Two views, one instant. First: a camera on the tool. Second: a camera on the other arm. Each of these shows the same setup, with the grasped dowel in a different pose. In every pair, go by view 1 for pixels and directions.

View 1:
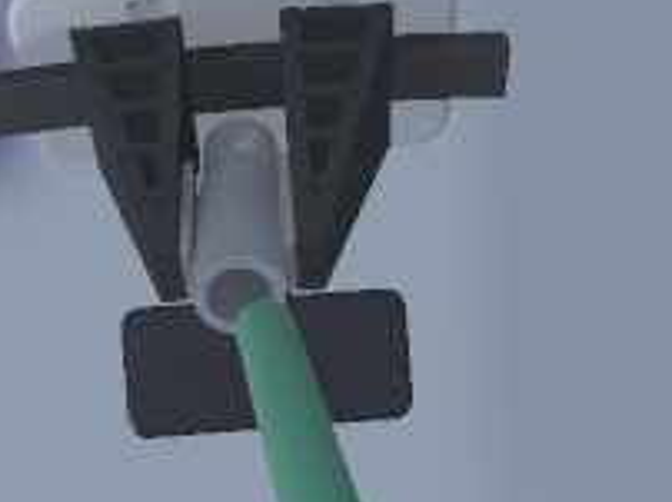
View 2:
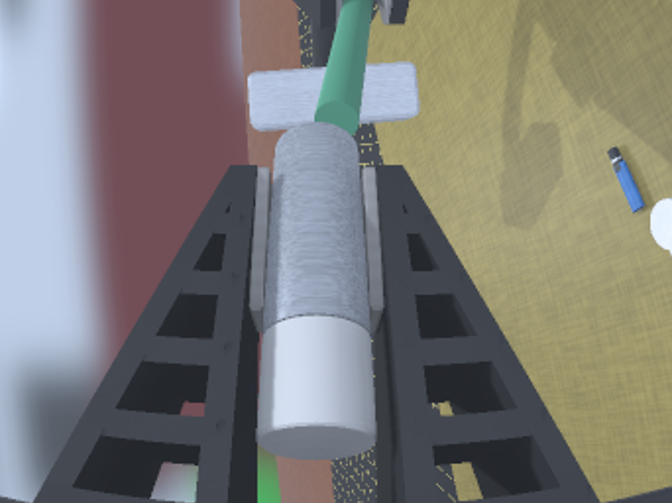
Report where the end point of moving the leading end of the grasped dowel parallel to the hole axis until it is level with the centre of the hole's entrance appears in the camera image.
(263, 287)
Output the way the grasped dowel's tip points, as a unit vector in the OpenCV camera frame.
[-0.20, -0.56, 0.80]

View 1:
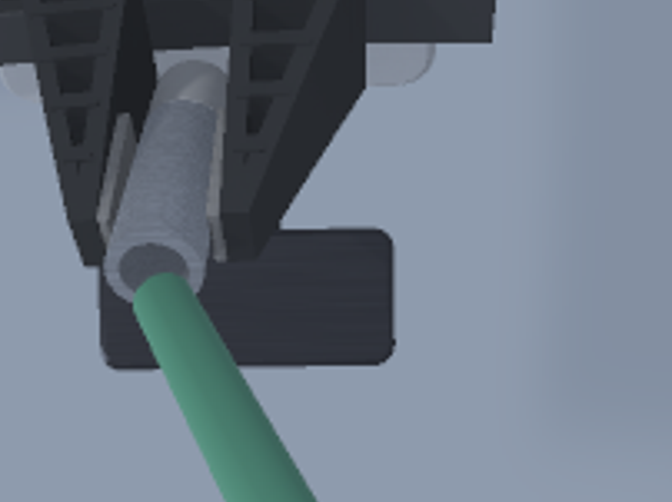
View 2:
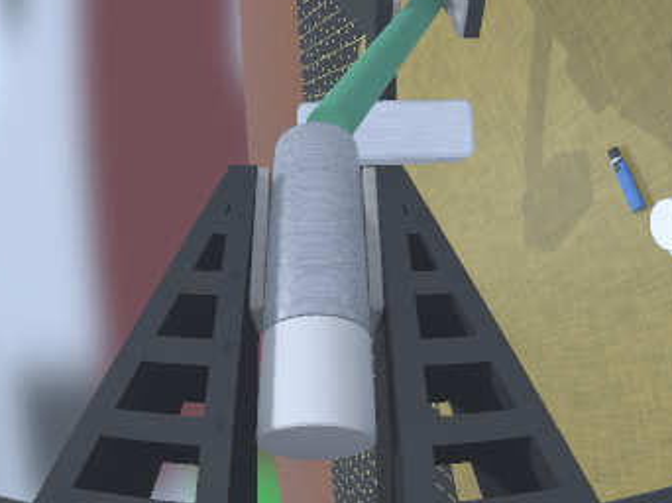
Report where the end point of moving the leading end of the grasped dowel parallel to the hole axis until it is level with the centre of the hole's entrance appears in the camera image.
(168, 274)
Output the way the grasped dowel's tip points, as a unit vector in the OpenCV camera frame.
[-0.39, -0.61, 0.69]

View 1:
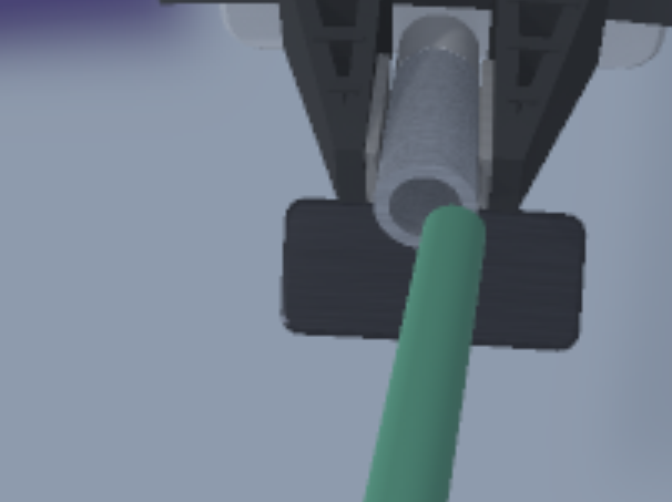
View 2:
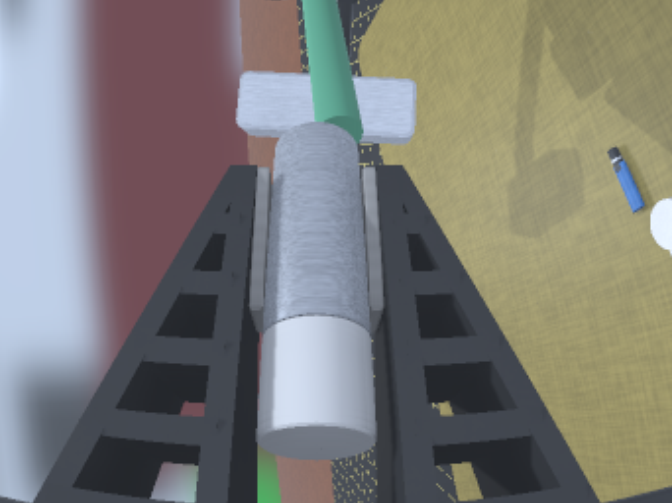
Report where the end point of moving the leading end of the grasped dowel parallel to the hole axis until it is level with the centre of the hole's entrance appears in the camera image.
(455, 209)
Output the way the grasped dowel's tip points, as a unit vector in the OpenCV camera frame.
[0.18, -0.76, 0.63]

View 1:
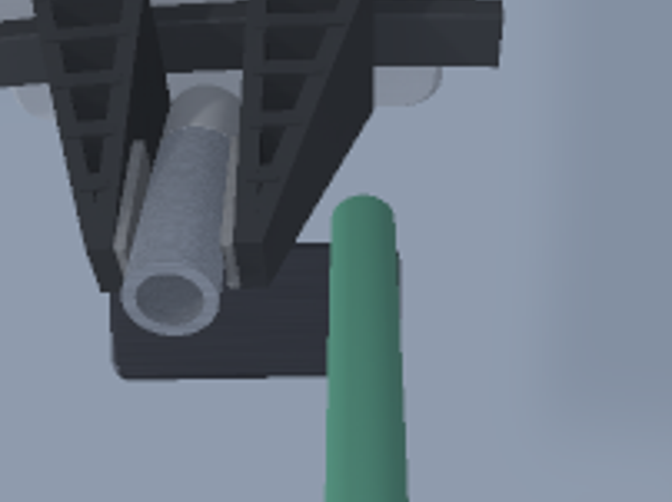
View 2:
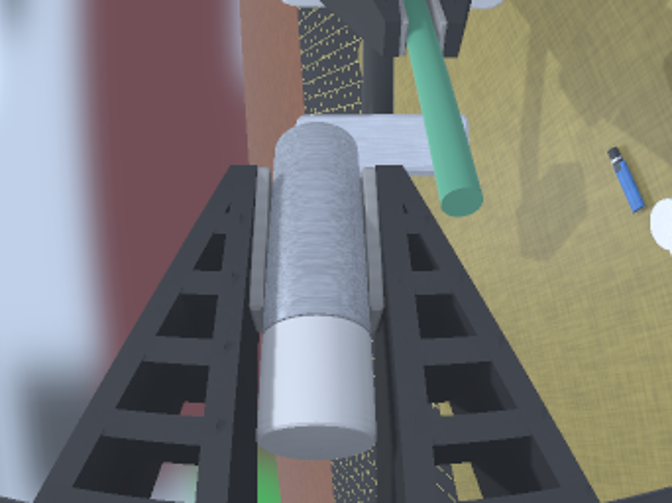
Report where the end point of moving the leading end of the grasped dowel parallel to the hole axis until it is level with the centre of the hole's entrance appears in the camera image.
(363, 218)
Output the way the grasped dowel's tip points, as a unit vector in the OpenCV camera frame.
[0.00, -0.78, 0.62]
